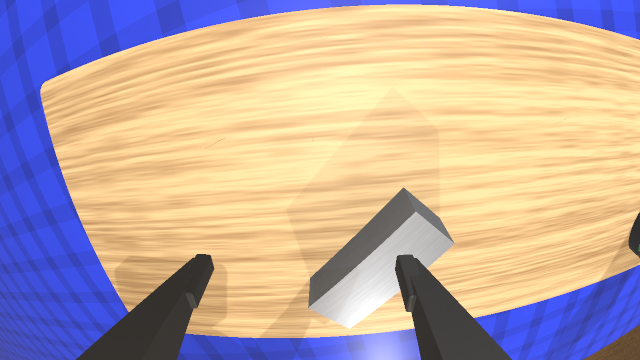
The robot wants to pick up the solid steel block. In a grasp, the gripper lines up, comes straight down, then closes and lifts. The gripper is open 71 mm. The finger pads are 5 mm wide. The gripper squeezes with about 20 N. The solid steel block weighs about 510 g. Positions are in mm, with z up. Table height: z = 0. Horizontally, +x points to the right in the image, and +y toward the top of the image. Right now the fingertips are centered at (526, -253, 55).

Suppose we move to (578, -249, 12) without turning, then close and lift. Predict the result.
It slips out as the fingers close.

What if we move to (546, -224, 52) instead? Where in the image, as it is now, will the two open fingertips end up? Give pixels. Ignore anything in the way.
(255, 195) and (457, 192)

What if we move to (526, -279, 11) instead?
(245, 249) and (374, 249)

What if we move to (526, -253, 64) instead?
(207, 276) and (400, 277)

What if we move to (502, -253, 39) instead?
(176, 236) and (333, 239)
